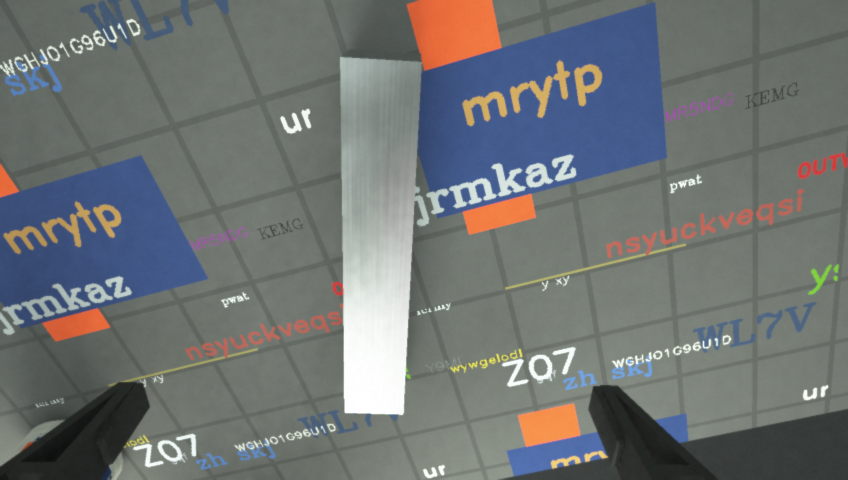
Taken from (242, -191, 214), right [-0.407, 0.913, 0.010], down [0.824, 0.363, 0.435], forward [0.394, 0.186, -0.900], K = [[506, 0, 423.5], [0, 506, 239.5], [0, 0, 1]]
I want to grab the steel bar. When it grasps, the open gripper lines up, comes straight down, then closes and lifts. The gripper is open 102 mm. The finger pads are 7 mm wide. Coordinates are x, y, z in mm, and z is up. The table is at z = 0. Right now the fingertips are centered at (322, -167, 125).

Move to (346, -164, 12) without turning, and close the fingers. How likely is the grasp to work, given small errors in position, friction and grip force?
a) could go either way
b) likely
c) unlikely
b

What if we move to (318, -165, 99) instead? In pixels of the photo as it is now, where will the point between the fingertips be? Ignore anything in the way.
(392, 322)

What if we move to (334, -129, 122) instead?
(491, 464)
